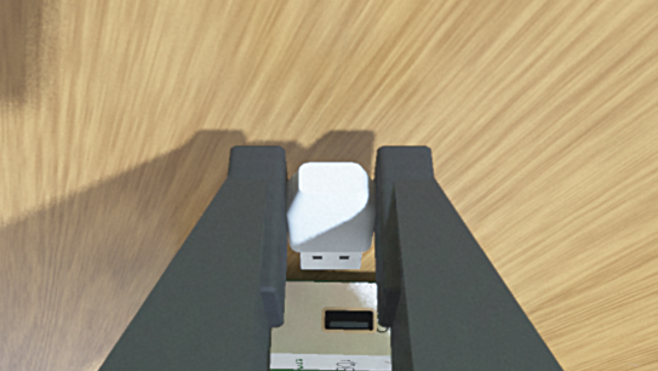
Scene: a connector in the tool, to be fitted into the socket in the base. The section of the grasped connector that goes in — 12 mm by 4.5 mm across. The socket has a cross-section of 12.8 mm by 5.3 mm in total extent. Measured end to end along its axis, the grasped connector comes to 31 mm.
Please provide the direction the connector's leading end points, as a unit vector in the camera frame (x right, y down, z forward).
[0.00, 0.57, 0.82]
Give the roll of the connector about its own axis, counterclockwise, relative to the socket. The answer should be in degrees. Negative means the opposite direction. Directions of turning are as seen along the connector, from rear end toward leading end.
1
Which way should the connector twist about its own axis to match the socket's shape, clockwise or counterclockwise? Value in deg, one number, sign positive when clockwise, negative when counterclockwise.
1
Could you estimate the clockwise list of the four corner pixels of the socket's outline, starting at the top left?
(324, 309), (373, 310), (374, 330), (324, 329)
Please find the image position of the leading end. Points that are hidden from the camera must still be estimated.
(330, 259)
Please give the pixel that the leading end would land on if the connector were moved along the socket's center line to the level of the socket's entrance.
(330, 323)
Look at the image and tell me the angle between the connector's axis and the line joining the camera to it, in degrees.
25°
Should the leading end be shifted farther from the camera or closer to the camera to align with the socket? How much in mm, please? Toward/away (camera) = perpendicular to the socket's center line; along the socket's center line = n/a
farther, 1.1 mm
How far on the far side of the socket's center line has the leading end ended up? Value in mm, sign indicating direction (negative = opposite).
-1.1
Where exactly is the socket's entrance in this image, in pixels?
(349, 320)
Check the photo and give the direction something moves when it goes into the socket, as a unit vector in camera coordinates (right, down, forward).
[0.00, 0.57, 0.82]
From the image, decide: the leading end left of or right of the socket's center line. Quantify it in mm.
left, 4.7 mm
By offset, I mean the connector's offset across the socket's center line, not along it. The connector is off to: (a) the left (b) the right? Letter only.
a
